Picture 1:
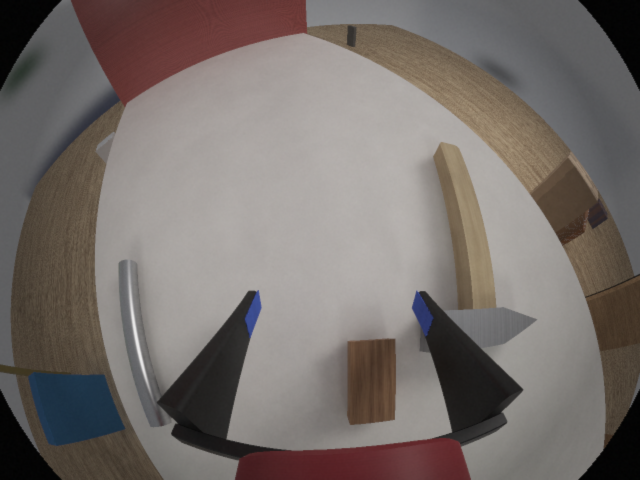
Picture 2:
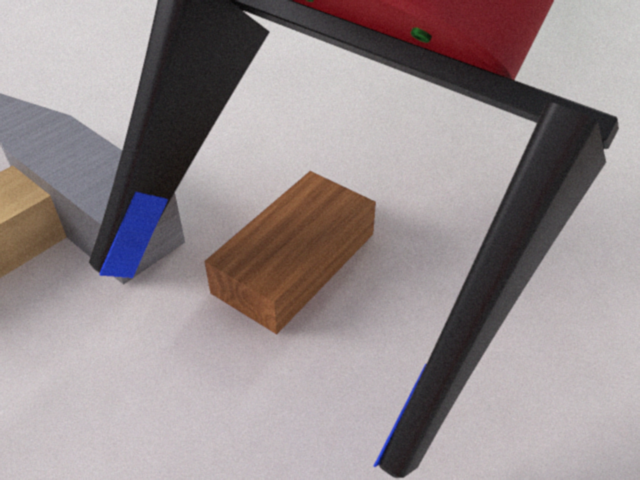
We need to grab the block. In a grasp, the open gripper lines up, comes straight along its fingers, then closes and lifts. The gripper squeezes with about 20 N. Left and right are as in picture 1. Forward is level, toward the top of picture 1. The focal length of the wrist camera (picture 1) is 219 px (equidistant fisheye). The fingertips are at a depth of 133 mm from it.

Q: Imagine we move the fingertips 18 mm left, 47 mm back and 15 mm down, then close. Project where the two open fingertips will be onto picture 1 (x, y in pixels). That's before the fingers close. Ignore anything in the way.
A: [239, 364] and [384, 369]

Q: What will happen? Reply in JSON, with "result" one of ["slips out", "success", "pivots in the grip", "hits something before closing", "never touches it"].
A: {"result": "hits something before closing"}

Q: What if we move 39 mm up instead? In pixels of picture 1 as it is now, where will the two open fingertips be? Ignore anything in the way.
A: [238, 286] and [442, 287]
